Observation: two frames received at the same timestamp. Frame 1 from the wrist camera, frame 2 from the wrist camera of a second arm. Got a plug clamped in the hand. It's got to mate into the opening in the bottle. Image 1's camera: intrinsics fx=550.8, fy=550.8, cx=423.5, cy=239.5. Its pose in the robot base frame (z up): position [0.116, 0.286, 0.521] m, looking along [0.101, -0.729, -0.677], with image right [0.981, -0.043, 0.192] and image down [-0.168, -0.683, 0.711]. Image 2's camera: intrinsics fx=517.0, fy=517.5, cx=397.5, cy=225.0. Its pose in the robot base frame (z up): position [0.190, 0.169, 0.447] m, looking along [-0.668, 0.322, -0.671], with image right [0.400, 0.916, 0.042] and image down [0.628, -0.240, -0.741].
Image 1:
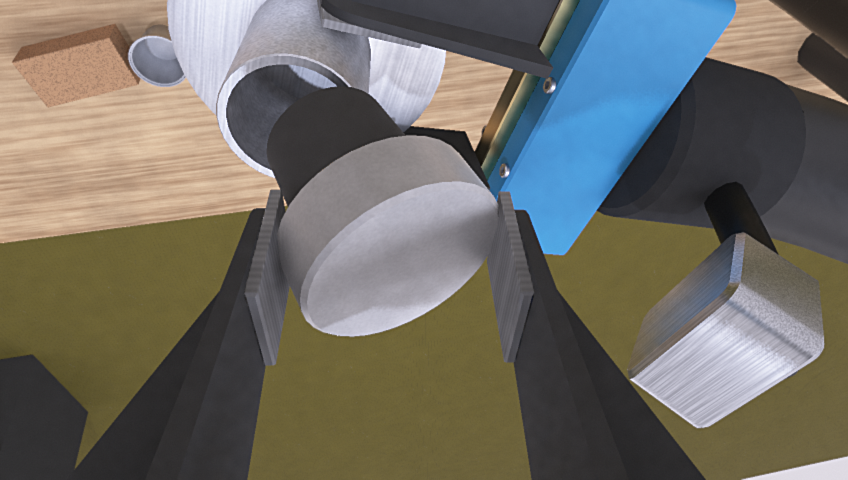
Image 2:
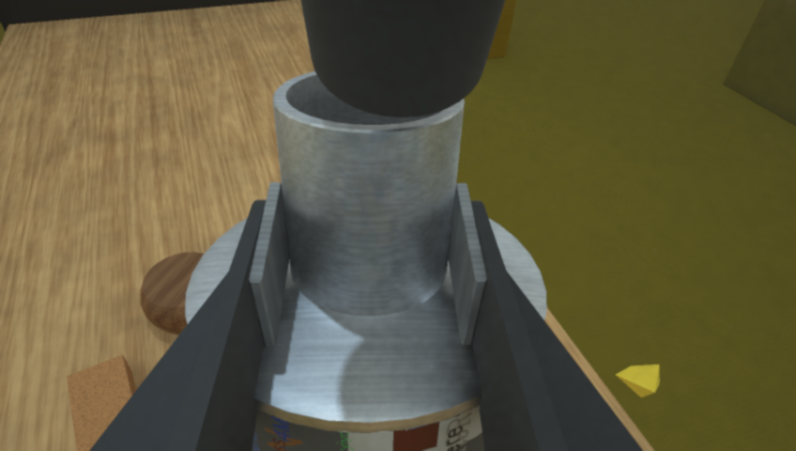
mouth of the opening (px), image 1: (292, 124)
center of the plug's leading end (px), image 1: (328, 141)
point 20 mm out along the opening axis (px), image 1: (281, 171)
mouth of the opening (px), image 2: (369, 93)
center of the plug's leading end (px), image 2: (398, 50)
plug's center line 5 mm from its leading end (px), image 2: (400, 27)
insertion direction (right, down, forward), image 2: [-0.03, 0.84, 0.55]
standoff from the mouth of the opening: 10.8 mm
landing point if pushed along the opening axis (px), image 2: (396, 110)
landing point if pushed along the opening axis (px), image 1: (331, 117)
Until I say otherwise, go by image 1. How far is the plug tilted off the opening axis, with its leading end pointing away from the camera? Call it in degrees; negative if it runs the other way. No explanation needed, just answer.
-1
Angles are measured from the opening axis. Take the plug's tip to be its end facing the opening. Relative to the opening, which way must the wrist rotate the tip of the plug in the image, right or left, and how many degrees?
Right, 27 degrees
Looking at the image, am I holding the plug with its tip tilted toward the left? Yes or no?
Yes
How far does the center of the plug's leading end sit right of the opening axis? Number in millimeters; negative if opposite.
9.4
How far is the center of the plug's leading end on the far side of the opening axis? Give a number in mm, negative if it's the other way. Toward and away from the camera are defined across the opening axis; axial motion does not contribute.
-4.9
